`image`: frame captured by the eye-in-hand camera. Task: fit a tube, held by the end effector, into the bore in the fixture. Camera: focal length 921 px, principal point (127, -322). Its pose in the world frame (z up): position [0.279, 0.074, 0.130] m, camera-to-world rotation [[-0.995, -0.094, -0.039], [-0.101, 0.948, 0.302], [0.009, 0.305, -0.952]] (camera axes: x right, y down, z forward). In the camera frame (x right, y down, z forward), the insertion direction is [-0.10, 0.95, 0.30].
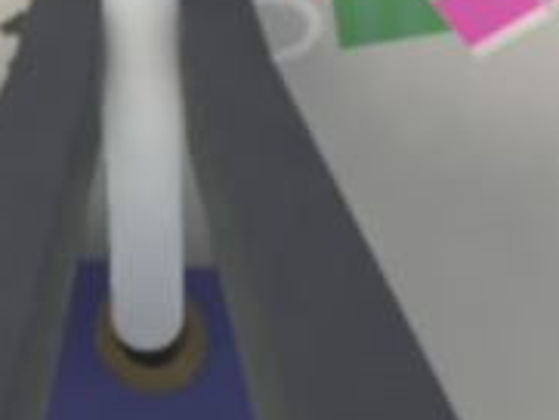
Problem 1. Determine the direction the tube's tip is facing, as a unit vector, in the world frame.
[-0.12, 0.99, 0.01]
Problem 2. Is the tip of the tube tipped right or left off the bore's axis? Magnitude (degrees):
Right, 7°
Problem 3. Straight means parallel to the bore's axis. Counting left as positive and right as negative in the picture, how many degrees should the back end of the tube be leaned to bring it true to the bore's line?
-7°
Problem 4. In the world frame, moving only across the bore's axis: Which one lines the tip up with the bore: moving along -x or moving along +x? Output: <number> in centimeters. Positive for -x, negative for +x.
0.1
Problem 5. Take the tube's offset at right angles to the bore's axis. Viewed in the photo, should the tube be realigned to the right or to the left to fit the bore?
Right
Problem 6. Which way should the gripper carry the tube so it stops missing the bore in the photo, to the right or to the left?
It should carry it to the right.
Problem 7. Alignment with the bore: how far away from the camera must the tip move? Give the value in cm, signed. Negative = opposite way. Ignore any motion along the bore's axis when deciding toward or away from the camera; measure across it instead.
0.0
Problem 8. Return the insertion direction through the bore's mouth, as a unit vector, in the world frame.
[0.00, 1.00, 0.00]
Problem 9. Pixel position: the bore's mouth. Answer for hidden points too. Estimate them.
(150, 329)
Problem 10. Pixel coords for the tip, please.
(147, 315)
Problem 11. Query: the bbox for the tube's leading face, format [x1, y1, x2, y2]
[113, 283, 181, 349]
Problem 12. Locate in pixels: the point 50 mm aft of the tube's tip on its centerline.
(142, 63)
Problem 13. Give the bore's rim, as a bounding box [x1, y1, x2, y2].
[116, 296, 185, 365]
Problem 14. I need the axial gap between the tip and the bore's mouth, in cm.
0.3 cm
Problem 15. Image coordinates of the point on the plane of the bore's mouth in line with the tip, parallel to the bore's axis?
(145, 330)
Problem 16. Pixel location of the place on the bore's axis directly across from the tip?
(153, 314)
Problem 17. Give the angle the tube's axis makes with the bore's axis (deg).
7°
